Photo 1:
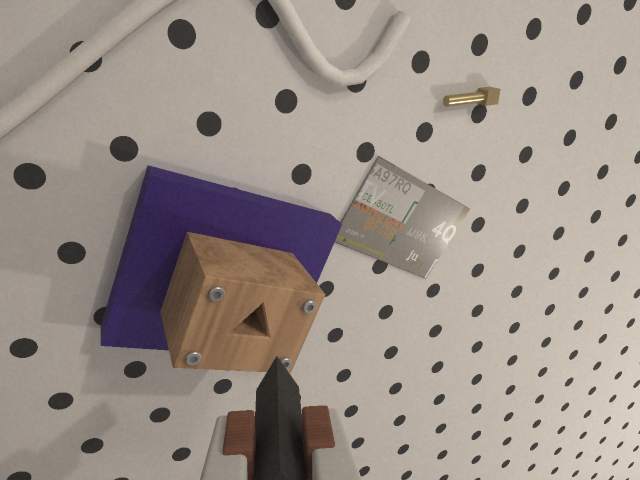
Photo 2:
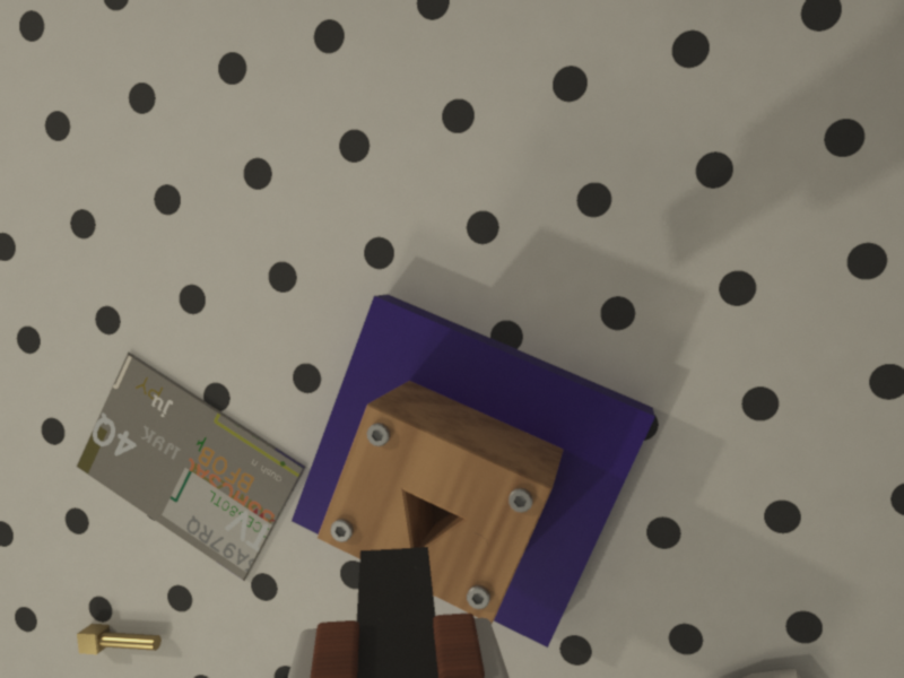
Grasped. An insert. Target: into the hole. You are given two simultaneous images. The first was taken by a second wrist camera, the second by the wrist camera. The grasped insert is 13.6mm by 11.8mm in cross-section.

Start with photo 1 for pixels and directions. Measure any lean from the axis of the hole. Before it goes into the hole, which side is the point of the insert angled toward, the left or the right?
It's angled toward the right.

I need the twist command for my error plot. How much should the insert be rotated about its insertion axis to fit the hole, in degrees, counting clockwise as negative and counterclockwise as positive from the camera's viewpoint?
-21.1°

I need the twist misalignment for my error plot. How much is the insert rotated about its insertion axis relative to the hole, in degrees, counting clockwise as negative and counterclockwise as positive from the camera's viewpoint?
21.1°

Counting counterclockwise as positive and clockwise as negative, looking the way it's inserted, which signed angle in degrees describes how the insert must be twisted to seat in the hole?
-21.1°

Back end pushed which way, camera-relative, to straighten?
Away from the camera.

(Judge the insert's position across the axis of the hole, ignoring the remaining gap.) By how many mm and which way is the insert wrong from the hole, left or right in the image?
0.6 mm left

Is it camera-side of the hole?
No.
